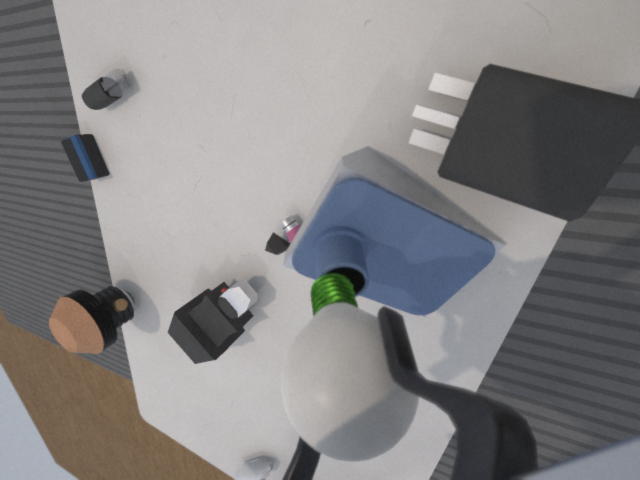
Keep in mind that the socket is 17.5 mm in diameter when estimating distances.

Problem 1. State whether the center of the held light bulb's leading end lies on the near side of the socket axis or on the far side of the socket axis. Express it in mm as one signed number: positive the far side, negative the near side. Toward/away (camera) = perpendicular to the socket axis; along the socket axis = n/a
+1.7
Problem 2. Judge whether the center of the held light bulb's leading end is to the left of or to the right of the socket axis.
left
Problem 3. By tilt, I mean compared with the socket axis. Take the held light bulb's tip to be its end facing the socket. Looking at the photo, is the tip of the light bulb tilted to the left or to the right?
To the left.
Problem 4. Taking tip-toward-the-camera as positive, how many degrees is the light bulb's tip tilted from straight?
-6.0 degrees
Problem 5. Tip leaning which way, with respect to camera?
Away from the camera.
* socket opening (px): [343, 283]
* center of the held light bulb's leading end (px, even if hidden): [331, 289]
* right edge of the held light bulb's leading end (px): [350, 286]
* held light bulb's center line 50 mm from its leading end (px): [356, 416]
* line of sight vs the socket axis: 45.8 deg
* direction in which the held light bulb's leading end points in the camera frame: [-0.10, -0.51, 0.85]
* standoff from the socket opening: 1.2 mm
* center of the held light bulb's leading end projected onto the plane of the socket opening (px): [331, 287]
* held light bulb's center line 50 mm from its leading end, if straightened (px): [340, 427]
